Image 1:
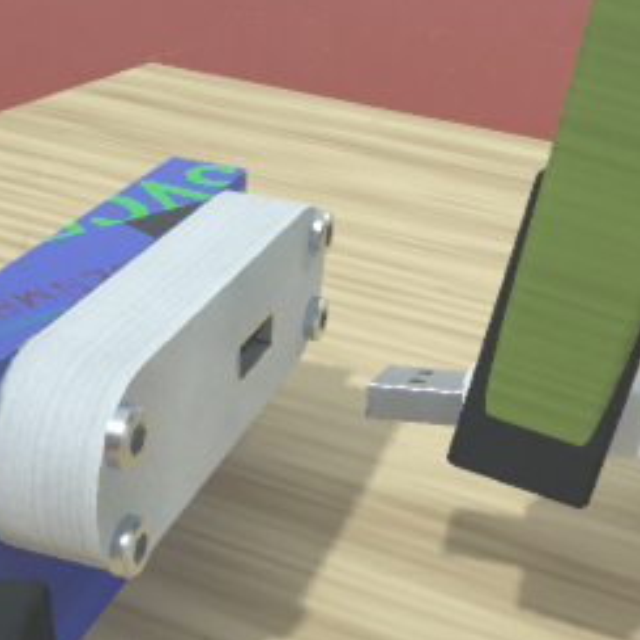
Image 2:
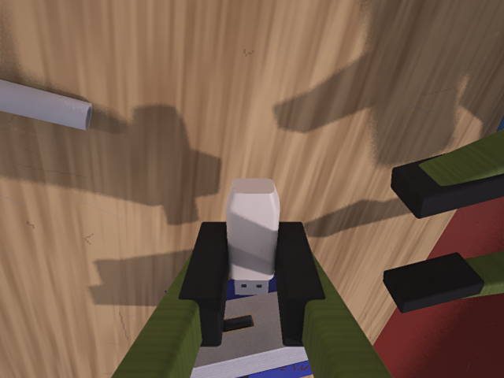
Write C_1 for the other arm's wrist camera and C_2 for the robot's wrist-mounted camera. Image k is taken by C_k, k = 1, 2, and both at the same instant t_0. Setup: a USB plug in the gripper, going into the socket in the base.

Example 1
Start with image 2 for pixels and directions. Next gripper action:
Tilt the USB plug's back end 6° farther from the camera, pivoting on its tip. Roll it 14° counterclockwise, as seen from its back end. Shift the USB plug 0.0050 m left and 0.0013 m closer to the camera. Then guide it straight in.

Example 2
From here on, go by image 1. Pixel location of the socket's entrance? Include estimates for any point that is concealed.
(255, 346)

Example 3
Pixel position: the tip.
(377, 390)

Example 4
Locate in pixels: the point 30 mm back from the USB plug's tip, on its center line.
(616, 412)

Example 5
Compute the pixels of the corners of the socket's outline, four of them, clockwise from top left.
(272, 310), (271, 344), (238, 383), (239, 347)

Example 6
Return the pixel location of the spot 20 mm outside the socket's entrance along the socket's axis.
(398, 375)

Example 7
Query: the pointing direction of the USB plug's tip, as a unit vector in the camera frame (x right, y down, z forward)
[-0.97, -0.10, 0.23]

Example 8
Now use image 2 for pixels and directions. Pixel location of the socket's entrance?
(237, 323)

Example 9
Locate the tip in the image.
(251, 289)

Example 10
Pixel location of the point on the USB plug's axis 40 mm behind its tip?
(252, 208)

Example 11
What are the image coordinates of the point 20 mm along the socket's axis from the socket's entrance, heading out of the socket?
(237, 289)

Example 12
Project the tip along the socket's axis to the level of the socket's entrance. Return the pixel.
(249, 320)

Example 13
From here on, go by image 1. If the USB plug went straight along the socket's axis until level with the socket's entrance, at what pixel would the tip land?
(241, 362)

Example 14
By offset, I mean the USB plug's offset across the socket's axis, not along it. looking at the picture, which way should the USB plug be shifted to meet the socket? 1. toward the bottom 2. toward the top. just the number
2

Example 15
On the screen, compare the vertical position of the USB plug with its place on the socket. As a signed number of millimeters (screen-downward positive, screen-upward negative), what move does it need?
-2.5 mm
